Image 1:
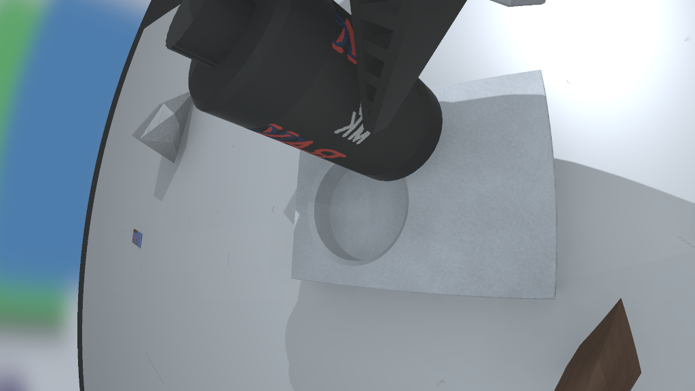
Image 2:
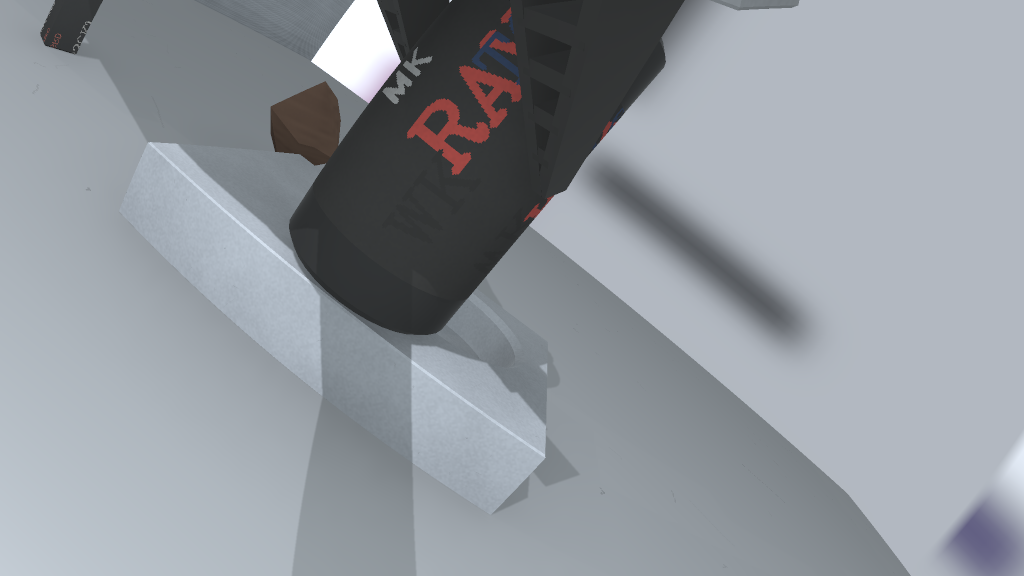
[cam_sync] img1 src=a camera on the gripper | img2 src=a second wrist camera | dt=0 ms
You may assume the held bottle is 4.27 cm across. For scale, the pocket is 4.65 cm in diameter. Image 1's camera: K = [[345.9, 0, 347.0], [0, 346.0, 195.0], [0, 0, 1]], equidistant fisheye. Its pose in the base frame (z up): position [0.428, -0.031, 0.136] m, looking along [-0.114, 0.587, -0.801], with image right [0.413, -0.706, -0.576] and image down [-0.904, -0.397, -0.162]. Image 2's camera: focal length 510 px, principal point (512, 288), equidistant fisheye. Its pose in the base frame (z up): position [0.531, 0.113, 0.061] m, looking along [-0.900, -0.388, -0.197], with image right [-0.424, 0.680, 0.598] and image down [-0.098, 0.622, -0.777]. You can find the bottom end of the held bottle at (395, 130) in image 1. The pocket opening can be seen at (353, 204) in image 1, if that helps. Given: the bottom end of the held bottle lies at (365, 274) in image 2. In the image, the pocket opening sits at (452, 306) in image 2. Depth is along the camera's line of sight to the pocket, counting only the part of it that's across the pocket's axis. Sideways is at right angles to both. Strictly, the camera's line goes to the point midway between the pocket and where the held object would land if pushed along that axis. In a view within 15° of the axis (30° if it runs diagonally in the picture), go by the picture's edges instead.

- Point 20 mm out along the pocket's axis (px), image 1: (322, 197)
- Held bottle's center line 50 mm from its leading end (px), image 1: (306, 74)
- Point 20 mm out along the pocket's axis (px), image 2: (495, 249)
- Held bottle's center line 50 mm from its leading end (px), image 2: (505, 95)
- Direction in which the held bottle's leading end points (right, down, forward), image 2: [-0.63, 0.74, 0.23]
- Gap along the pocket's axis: 2 mm
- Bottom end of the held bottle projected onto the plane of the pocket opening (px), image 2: (360, 282)
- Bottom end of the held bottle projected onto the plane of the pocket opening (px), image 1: (397, 131)
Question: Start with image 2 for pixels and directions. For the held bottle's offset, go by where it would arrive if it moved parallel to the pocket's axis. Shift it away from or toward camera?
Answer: Away
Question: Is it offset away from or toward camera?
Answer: Toward
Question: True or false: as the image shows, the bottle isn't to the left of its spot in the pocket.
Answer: False
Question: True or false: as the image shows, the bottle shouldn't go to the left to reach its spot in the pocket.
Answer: True
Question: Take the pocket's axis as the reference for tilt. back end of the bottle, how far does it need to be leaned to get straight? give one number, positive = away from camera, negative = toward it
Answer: +2°
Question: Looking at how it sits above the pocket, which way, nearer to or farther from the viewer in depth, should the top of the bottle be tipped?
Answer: Away from the viewer
